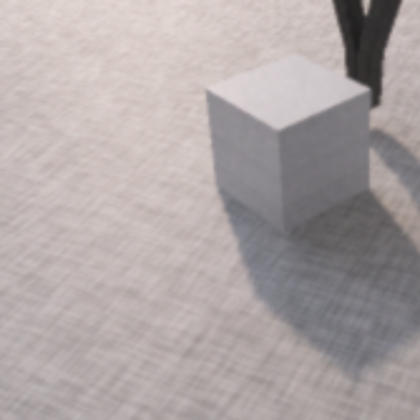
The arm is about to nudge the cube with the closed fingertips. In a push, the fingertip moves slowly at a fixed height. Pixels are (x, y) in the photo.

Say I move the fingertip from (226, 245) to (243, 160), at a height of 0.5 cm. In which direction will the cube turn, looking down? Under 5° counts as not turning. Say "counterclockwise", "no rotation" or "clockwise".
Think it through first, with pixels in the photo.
In the photo, it goes mostly up.
The center of mass is at (289, 139). Projected to the push's height, it's at (291, 176).
The push's line passes left of the center of mass.
Pushing up, left of the center of mass, turns it clockwise.
Answer: clockwise
